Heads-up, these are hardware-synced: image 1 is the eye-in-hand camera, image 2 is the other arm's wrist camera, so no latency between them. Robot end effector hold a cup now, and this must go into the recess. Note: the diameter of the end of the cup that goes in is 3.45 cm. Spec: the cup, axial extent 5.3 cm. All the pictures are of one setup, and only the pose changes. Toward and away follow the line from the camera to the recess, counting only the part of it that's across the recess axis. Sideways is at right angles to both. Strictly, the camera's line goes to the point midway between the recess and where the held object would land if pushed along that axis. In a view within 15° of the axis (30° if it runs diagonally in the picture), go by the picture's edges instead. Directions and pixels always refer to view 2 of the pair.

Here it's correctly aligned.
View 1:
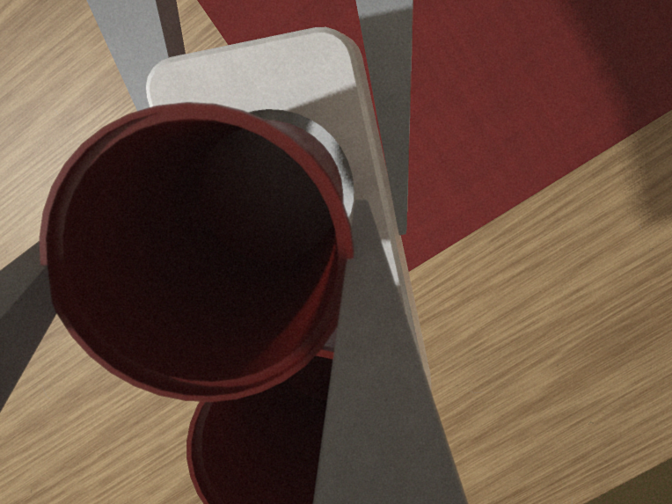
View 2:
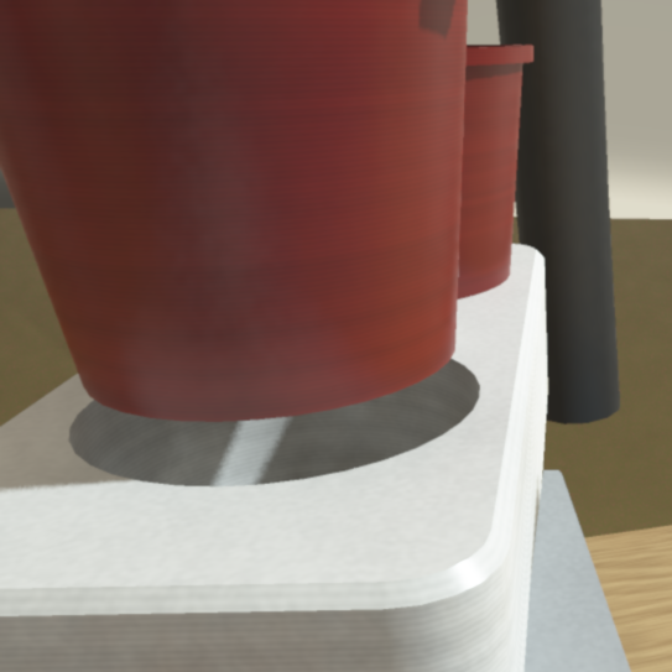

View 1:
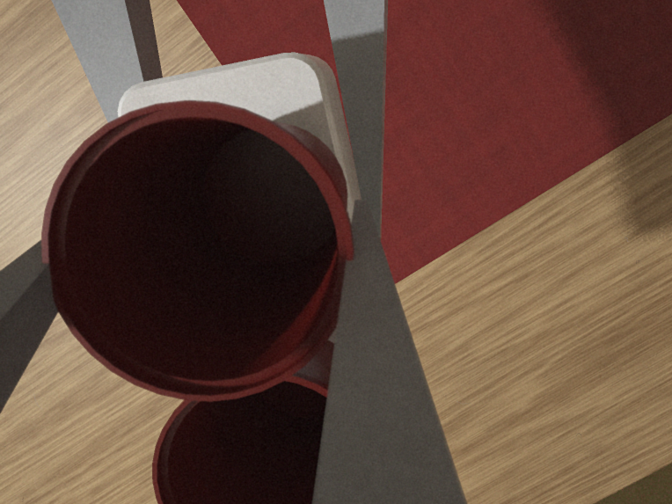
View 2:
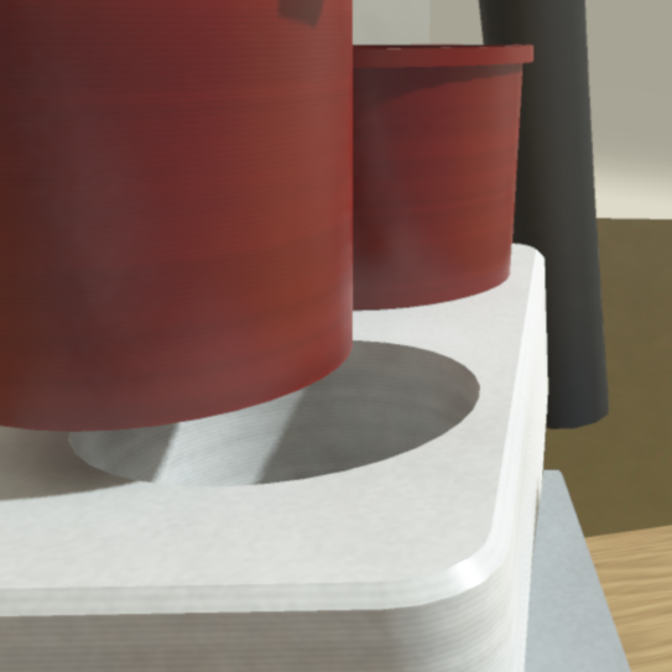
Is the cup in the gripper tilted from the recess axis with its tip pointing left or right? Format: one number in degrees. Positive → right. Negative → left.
0

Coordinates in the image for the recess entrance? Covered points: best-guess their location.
(286, 399)

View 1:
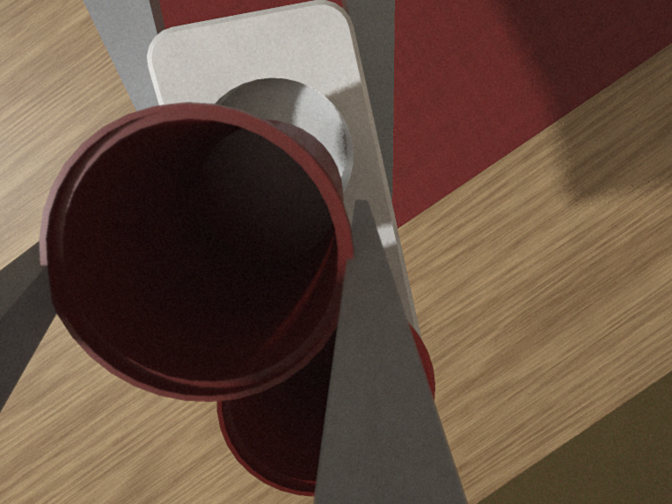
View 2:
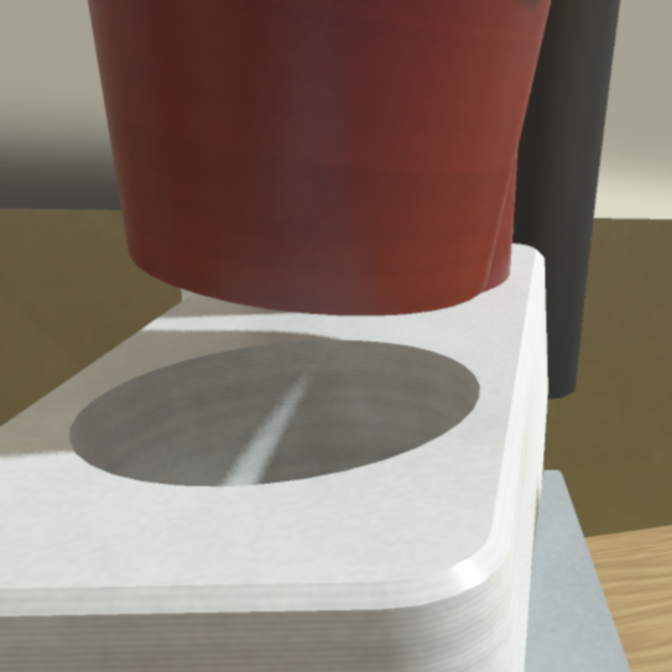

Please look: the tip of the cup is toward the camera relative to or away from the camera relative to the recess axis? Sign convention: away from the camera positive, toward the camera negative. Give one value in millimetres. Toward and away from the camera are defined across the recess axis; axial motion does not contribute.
5.7

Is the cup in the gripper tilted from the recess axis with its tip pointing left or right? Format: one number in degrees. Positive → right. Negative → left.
-9

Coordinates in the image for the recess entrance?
(286, 399)

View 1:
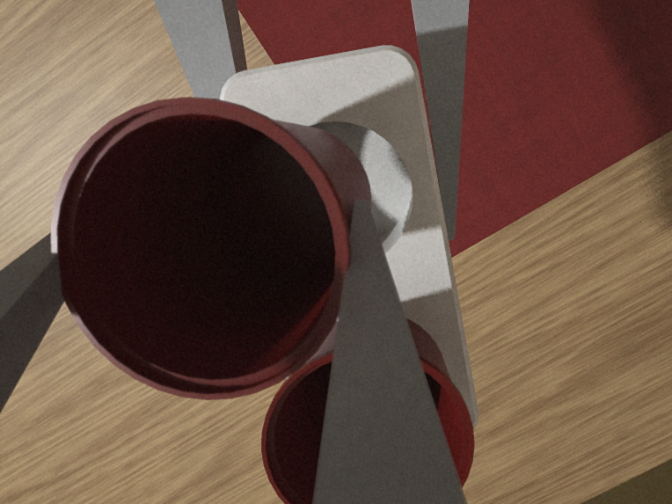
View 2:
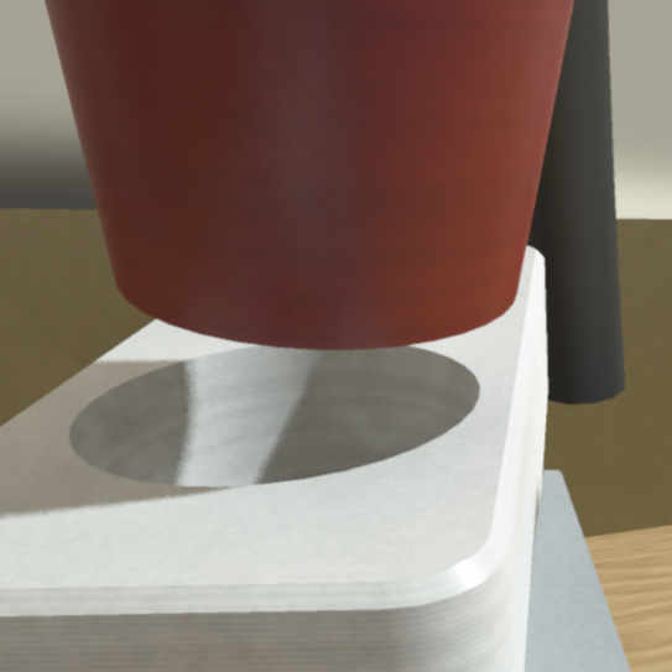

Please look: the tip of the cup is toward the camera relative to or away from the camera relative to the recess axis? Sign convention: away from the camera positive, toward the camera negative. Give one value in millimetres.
-5.6

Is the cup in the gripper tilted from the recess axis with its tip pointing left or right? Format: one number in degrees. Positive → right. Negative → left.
-6

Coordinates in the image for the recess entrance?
(286, 399)

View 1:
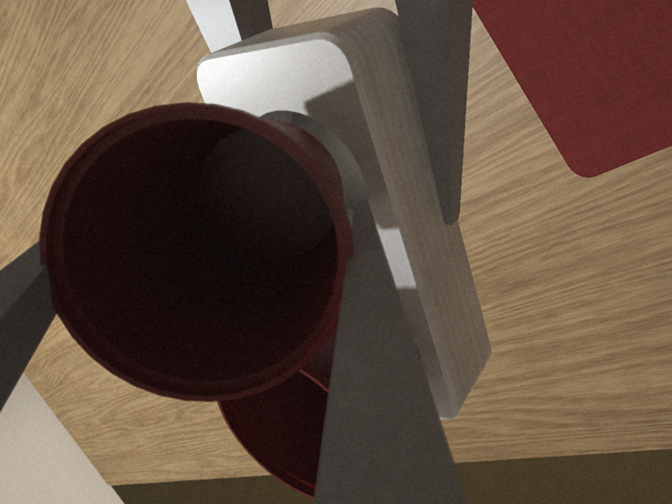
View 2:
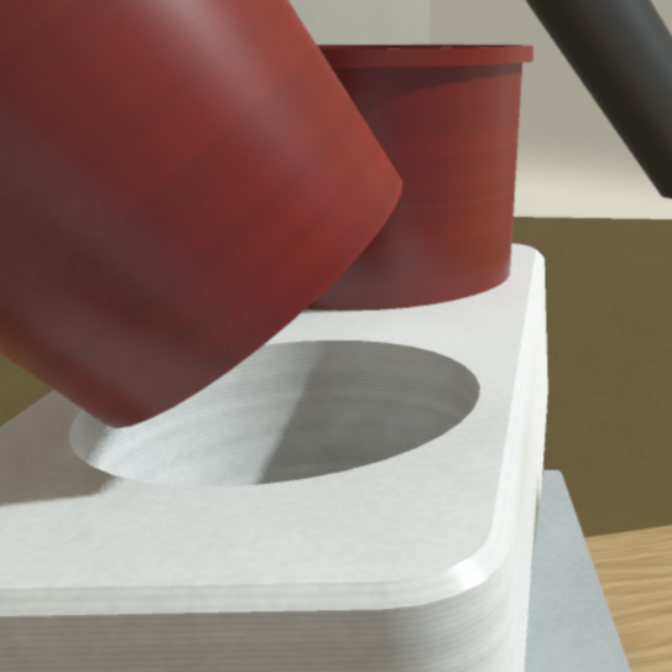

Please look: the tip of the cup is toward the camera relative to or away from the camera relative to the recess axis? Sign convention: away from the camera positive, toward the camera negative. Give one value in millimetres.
-2.7

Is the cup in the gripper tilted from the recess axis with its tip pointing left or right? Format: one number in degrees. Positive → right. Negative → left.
34

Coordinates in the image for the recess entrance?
(286, 399)
